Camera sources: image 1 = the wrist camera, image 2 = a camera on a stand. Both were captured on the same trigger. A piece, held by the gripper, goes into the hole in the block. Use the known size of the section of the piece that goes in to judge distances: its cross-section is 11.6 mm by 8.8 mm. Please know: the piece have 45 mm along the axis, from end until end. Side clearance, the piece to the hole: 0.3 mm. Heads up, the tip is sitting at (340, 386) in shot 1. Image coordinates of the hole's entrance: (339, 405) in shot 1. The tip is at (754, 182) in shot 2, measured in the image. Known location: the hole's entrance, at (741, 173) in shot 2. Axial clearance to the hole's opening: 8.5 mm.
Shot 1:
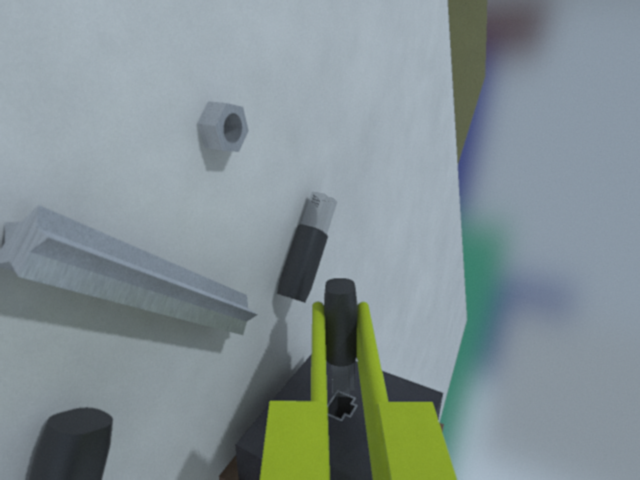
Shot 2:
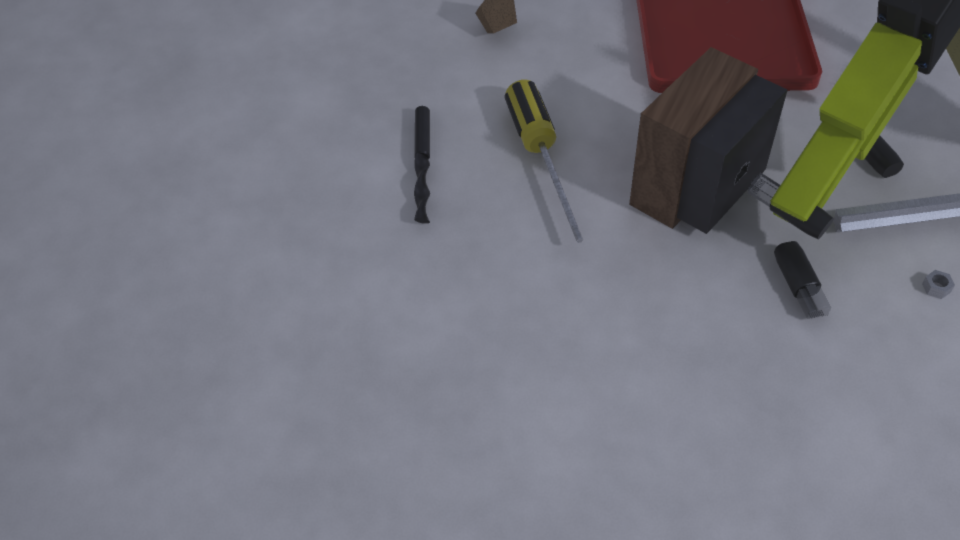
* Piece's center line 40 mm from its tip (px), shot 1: (340, 297)
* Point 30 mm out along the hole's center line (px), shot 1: (342, 345)
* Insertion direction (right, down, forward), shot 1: [-0.01, 0.91, 0.42]
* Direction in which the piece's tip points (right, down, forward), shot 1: [0.02, 0.94, 0.34]
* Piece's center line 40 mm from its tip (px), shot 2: (817, 223)
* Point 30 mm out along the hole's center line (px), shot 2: (791, 199)
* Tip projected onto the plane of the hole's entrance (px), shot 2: (740, 175)
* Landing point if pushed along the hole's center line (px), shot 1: (339, 402)
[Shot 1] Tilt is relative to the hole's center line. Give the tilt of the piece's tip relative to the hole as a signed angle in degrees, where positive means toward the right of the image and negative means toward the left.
+2°
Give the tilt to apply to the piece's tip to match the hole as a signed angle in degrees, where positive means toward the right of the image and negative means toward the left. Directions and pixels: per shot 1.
-2°
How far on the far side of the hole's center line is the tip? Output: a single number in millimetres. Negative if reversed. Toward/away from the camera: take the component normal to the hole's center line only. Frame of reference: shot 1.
1.3
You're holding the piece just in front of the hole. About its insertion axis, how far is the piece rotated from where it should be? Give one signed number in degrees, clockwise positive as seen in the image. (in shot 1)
-29°
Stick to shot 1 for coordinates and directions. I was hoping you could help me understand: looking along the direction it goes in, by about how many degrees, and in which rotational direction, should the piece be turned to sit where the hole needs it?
29° clockwise
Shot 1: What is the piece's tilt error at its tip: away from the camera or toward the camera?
The tip is off by 5° toward the camera.
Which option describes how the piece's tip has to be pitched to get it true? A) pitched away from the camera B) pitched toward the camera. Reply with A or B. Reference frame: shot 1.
A
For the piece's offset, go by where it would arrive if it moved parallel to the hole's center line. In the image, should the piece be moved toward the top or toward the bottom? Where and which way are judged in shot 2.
Top
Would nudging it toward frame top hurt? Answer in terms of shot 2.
No
